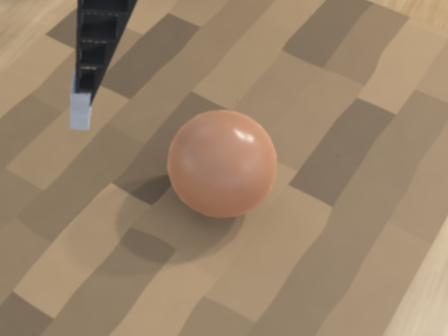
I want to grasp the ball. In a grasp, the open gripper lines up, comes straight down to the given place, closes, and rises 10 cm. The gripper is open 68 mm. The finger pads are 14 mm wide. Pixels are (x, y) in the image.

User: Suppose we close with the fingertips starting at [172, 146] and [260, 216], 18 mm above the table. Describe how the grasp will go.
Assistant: It's held firmly, and lifts cleanly.
